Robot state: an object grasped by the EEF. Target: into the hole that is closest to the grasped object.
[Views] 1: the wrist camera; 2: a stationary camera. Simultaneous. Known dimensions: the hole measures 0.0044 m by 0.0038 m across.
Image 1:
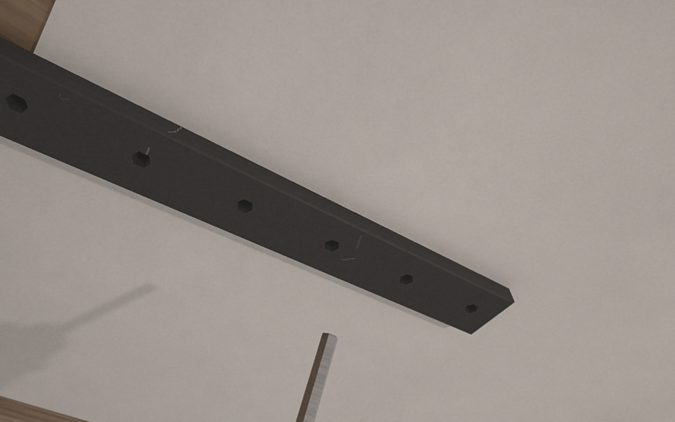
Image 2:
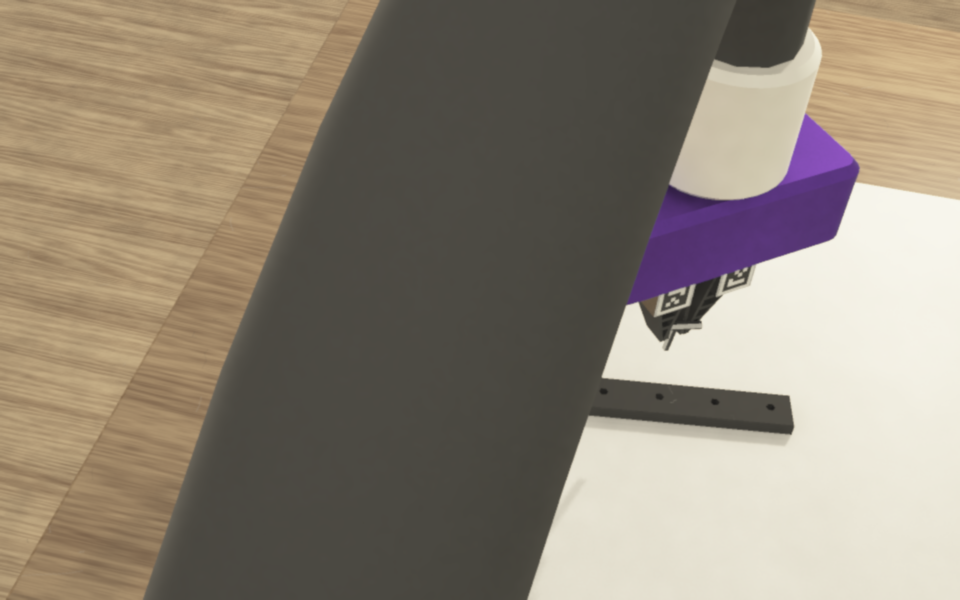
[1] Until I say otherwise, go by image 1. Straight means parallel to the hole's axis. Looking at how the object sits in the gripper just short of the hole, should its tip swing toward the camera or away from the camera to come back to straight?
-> Its tip should swing 22° away from the camera.
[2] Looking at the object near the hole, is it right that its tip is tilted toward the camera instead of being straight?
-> Yes
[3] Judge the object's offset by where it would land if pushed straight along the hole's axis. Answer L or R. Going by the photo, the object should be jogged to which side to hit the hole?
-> R
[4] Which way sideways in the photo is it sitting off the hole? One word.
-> left
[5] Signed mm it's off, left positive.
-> 0.8 mm
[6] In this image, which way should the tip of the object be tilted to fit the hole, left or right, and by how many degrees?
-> Left, 18 degrees
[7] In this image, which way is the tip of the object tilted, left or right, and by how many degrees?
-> Right, 18 degrees
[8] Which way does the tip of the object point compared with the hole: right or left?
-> Right
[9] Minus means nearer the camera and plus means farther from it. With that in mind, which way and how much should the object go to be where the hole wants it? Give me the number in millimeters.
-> +2.6 mm
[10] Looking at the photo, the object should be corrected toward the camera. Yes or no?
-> No
